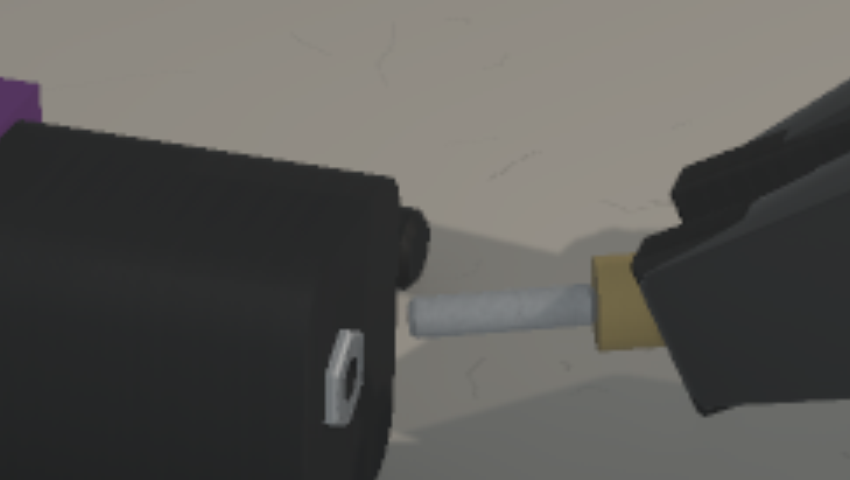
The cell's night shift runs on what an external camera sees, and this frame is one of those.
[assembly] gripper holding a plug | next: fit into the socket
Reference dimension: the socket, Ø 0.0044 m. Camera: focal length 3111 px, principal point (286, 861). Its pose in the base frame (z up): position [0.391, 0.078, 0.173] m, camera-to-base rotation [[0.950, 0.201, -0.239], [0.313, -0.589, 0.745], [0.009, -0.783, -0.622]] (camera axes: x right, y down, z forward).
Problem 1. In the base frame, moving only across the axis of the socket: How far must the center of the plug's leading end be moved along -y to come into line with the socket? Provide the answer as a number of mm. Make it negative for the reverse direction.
2
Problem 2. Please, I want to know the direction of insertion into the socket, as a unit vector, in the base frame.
[-1.00, 0.00, 0.00]
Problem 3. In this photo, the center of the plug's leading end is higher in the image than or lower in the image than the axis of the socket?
Higher
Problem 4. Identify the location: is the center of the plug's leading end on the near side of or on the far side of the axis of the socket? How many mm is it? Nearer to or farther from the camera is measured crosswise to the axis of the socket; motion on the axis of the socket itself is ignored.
1 mm to the near side
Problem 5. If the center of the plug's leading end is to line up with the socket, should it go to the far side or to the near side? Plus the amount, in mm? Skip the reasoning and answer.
1 mm to the far side
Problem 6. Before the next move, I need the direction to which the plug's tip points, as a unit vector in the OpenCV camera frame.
[-1.00, 0.07, 0.02]
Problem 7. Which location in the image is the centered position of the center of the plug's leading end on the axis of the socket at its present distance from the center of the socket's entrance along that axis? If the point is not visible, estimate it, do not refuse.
(399, 387)
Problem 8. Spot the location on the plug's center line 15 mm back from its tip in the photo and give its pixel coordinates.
(564, 306)
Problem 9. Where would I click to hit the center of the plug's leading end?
(408, 318)
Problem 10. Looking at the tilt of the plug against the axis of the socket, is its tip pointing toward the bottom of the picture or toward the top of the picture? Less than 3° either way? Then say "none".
Down
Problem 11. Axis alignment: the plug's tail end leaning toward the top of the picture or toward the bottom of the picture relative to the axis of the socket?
Up
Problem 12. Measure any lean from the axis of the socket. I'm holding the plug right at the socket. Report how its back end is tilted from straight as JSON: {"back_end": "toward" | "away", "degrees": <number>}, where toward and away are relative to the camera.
{"back_end": "away", "degrees": 15}
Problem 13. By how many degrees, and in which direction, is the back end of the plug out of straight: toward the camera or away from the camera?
15°, away from the camera
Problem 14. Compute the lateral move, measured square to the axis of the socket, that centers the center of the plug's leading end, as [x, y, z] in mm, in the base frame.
[0.0, -2.3, -6.3]
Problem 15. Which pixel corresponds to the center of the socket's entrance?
(350, 379)
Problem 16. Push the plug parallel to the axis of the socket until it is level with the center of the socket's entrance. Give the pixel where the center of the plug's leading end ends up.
(359, 310)
